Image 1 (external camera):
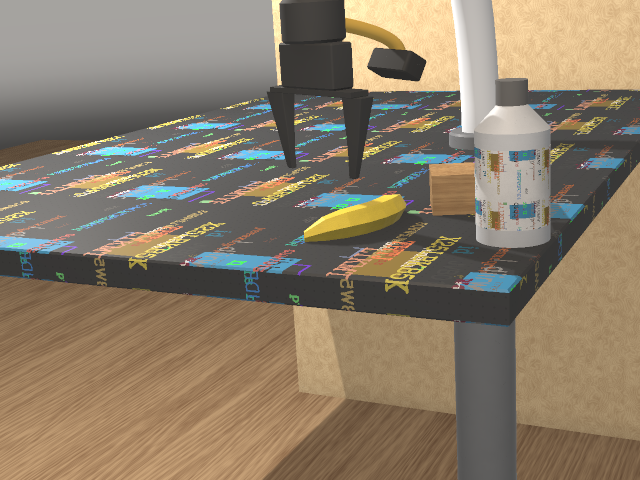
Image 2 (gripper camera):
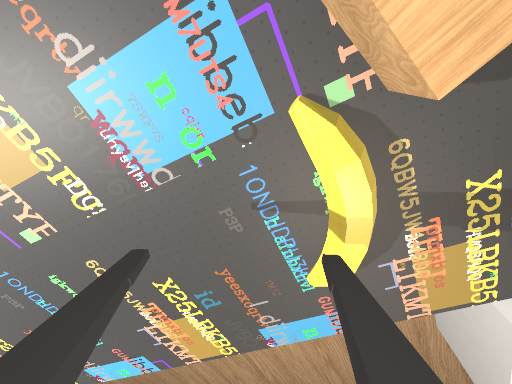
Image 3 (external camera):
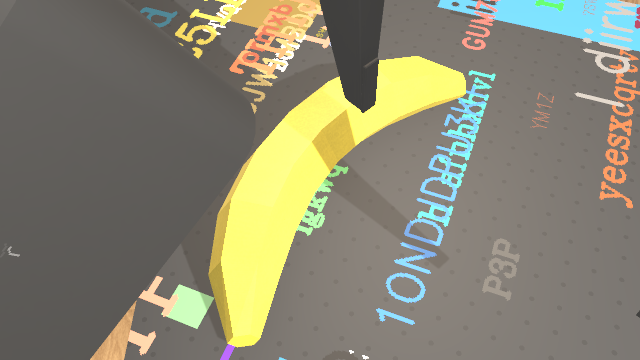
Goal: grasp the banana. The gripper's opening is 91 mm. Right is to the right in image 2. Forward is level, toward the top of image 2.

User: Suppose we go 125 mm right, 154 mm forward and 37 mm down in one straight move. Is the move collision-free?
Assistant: No
